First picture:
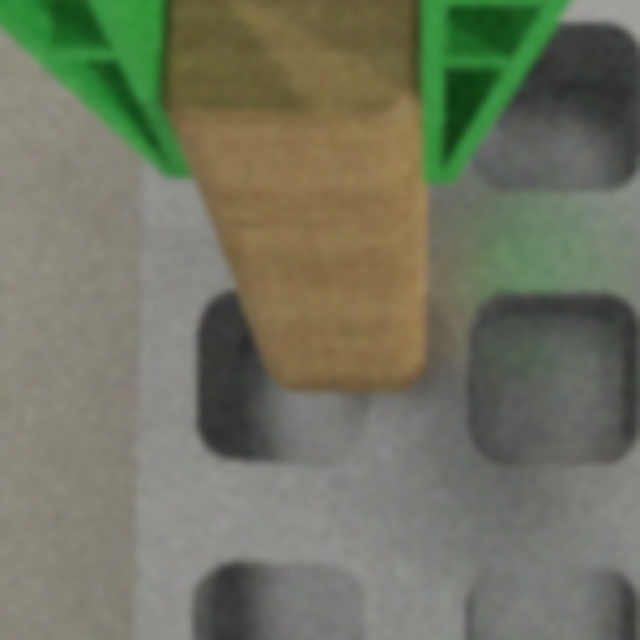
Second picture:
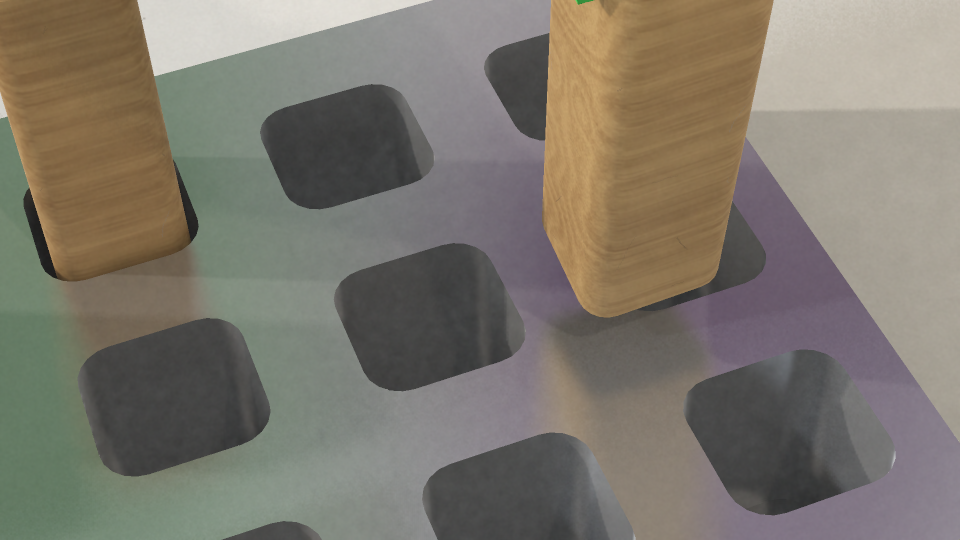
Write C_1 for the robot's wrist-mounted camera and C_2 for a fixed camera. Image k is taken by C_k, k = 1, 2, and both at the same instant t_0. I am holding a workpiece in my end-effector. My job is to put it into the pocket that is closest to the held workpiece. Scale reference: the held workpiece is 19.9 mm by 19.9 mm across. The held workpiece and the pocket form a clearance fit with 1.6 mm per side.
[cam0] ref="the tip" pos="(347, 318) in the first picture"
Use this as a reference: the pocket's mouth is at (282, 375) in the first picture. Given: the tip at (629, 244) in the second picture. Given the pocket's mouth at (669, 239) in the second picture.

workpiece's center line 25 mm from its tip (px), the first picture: (336, 256)
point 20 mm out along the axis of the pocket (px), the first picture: (259, 368)
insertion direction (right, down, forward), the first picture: [0.03, 0.04, 1.00]
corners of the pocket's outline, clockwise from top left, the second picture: (563, 208), (707, 164), (779, 271), (628, 320)
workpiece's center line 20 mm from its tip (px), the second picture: (639, 162)
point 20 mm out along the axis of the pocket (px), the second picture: (675, 138)
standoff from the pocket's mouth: 9.9 mm
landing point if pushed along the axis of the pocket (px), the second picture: (627, 292)
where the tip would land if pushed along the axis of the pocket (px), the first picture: (354, 325)

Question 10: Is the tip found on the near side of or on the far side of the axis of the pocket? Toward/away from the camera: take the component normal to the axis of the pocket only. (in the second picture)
near side

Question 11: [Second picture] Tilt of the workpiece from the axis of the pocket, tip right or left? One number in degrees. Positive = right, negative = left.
-3

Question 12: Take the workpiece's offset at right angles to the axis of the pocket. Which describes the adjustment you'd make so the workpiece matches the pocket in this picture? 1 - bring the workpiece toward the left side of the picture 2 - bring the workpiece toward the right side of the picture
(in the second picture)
2

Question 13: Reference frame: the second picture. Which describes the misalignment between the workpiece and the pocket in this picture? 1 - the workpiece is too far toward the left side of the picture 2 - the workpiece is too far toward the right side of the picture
1

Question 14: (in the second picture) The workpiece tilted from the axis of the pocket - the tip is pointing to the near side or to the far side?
far side

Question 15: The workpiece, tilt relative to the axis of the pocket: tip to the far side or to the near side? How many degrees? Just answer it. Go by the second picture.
far side, 12°
